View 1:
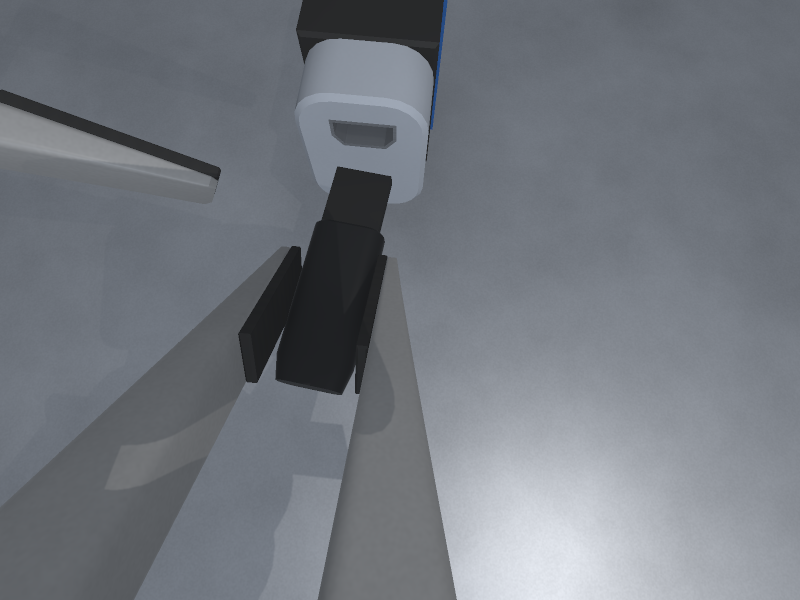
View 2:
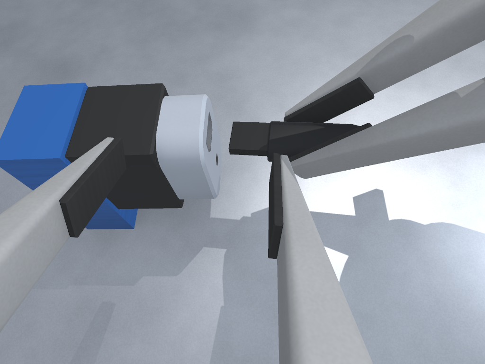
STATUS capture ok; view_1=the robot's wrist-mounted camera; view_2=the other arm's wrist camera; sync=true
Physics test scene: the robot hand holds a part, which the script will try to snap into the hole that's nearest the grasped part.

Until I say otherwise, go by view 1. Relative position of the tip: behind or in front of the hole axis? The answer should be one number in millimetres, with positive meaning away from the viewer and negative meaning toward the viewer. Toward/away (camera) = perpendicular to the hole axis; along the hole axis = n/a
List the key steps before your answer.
View 1: tip at (365, 178), hole at (363, 135)
View 2: tip at (231, 139), hole at (209, 133)
Let g be the gap along the axis, d the offset away from view 1's camera, and s the offset to the right in view 1
s ≈ 2.2 mm
In view 1 it looks 10.8 mm out along the axis: 0.8 g + 0.61 d - 0.01 s = 10.8
In view 2 it looks 3.0 mm across the axis (down is positive): 0.72 d - 0.69 s = 3.0
Solving: g = 8.7 mm, d = 6.3 mm
=> 6.3
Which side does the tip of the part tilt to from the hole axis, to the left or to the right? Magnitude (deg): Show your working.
Tip at (365, 178)
50 mm back along its center line: (317, 355)
If it were straight, that would be at (338, 358)
The difference has a component of 21.5 px to the left
At about 4.23 px/mm, that's 21.5 / 4.23 = 5.1 mm
Its tail end leans asin(5.1 / 50) = 6° that way, so its tip points to the right
=> 6° right
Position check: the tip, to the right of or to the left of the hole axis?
right
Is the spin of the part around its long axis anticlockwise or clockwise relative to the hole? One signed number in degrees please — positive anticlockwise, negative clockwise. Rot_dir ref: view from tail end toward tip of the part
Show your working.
Across its tip, its midline runs from (339, 173) to (391, 183)
Matched to the hole, that would run from (339, 173) to (391, 183)
So it's rolled about 0°
=> 0
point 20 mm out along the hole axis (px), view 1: (353, 201)
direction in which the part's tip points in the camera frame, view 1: [0.20, -0.93, 0.31]
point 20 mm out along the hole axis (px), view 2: (255, 131)
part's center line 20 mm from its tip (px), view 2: (276, 141)
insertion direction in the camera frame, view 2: [-1.00, 0.02, 0.08]
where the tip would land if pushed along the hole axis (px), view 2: (212, 140)
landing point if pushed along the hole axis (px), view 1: (369, 151)
